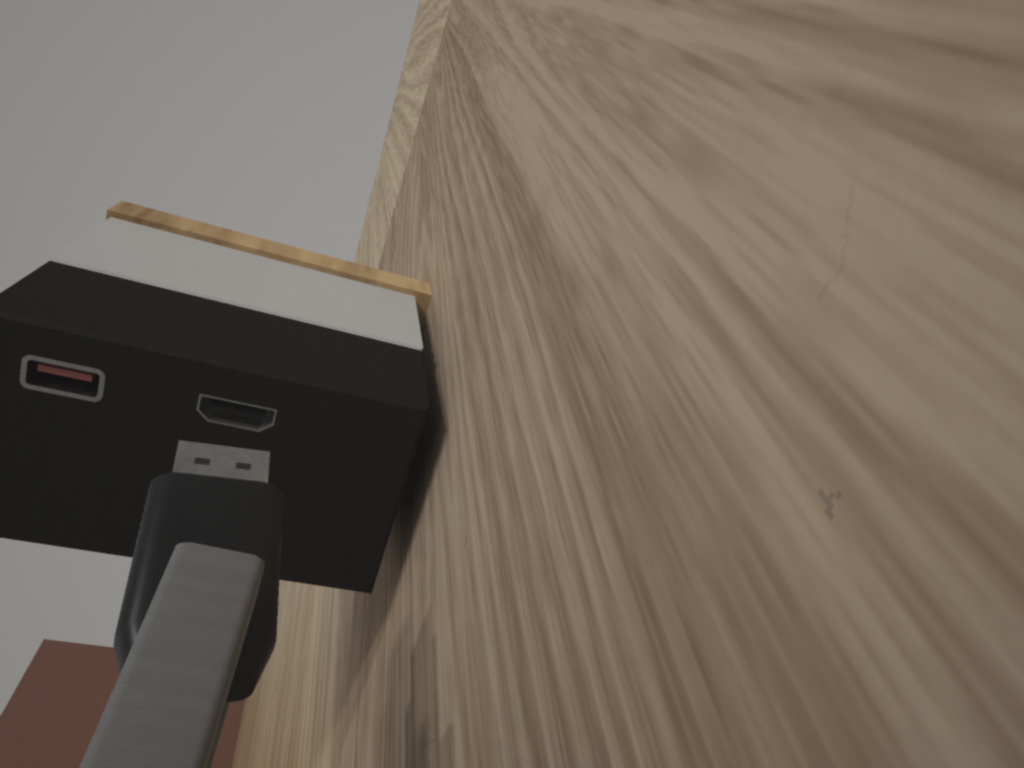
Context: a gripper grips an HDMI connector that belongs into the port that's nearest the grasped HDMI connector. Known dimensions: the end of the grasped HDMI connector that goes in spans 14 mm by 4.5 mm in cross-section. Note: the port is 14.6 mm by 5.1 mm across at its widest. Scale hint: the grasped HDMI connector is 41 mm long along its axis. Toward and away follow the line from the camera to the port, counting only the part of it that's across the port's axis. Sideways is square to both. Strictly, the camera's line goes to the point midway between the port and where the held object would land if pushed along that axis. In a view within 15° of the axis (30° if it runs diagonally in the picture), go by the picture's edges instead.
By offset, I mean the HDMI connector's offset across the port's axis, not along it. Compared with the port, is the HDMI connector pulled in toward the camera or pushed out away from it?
Pulled in
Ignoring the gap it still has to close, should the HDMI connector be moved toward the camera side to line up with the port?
No
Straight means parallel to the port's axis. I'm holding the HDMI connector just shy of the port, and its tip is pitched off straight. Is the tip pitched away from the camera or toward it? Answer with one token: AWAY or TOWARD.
TOWARD
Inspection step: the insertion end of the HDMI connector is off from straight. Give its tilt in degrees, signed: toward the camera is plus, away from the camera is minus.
14°
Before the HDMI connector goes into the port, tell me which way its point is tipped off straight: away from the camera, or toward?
Toward
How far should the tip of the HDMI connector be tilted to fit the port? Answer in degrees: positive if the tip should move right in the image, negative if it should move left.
+8°
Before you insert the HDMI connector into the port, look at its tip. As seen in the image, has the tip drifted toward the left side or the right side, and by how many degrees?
The left side, 8 degrees
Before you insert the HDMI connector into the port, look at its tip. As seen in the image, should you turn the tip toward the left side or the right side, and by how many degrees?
The right side, 8 degrees
